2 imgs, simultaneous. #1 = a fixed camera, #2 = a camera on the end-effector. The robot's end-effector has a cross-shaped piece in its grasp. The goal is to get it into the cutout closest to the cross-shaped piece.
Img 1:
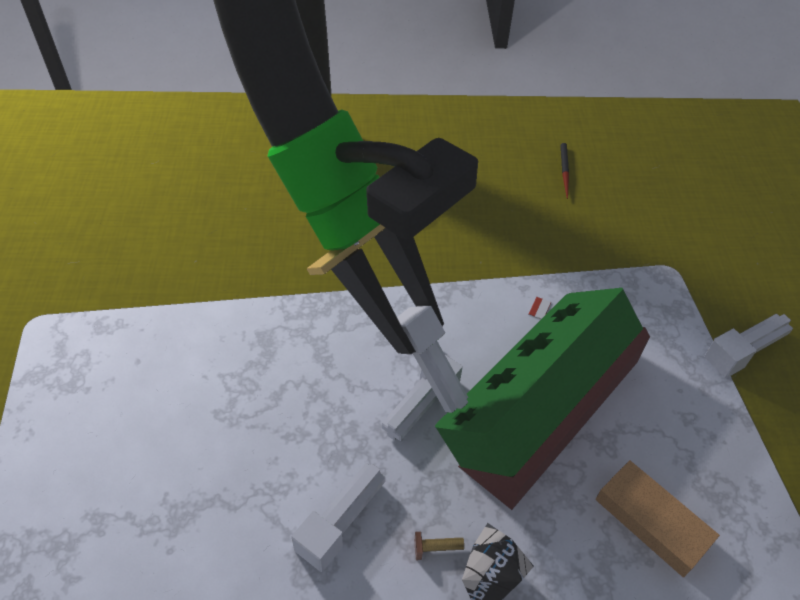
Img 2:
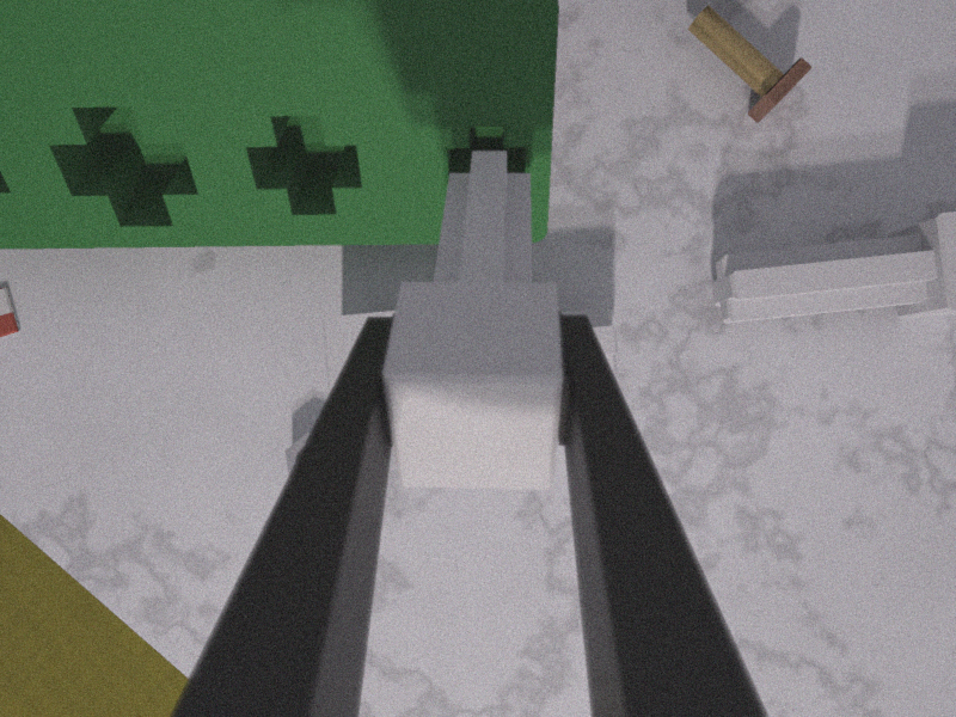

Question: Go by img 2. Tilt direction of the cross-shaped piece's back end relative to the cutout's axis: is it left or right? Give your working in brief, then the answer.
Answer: Tip at (490, 186)
50 mm back along its center line: (482, 305)
If it were straight, that would be at (491, 308)
The difference has a component of 8.4 px left
At about 4.76 px/mm, that's 8.4 / 4.76 = 1.8 mm
Its back end leans asin(1.8 / 50) = 2° that way, so its tip points right
Answer: Left
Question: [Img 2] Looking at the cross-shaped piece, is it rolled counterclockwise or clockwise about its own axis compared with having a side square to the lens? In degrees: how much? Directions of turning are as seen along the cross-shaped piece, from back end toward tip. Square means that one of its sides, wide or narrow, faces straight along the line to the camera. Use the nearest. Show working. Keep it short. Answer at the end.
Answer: Across its tip, its midline runs from (454, 186) to (525, 186)
Square to the camera, that would run from (454, 184) to (525, 188)
So it's rolled about 4° counterclockwise
Answer: 4° counterclockwise
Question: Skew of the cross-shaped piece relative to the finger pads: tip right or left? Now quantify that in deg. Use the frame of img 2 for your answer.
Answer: 2° right
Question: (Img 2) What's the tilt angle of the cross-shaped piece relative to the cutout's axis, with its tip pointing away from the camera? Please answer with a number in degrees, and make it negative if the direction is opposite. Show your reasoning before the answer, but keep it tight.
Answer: If it were straight, the cross-shaped piece would be seen about 30° from end-on
It's seen about 29° from end-on
Its back end leans 30 - 29 = 1° towards the camera, so its tip points away from the camera
Answer: +1
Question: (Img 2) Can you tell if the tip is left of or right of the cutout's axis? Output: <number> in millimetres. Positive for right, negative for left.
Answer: +0.9
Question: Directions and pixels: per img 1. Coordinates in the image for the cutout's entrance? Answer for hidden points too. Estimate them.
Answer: (464, 415)
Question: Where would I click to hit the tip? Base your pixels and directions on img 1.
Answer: (457, 405)
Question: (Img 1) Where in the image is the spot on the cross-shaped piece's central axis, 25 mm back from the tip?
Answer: (443, 380)
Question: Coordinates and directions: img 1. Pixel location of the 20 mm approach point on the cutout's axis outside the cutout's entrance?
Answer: (452, 396)
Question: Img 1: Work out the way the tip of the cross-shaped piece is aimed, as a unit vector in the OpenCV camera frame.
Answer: [0.47, 0.84, 0.26]
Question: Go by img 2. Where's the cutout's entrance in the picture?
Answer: (486, 165)
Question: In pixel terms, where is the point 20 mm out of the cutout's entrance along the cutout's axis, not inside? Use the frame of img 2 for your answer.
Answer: (486, 204)
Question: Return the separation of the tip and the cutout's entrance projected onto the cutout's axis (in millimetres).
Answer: 11.1
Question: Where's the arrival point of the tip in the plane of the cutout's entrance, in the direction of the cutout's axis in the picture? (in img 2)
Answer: (490, 165)
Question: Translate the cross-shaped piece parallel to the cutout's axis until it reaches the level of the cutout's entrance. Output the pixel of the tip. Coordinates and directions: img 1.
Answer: (464, 416)
